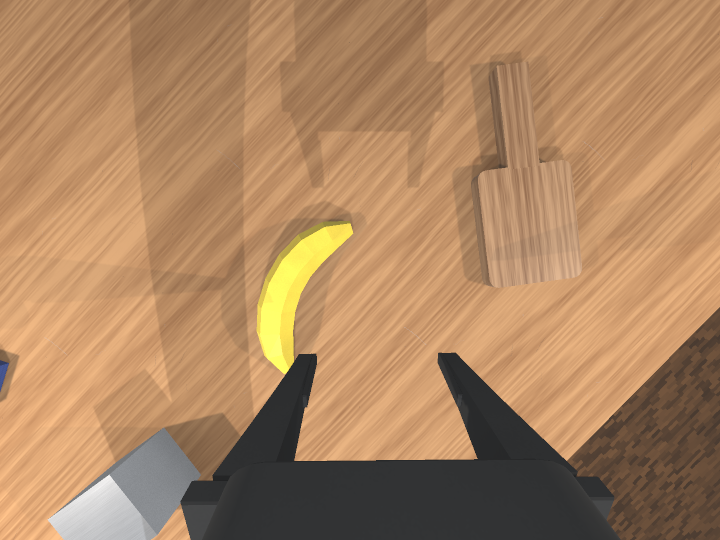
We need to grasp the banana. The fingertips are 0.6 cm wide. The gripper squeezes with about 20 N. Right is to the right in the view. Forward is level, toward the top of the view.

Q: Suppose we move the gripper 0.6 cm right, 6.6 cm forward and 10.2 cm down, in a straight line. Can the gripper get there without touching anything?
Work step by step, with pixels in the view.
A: Path of the gripper's tip: (377, 357) to (376, 242)
Height above the table: 9.9 cm to -0.3 cm
After 9.9 cm, a finger hits the banana at (326, 252).
Answer: No
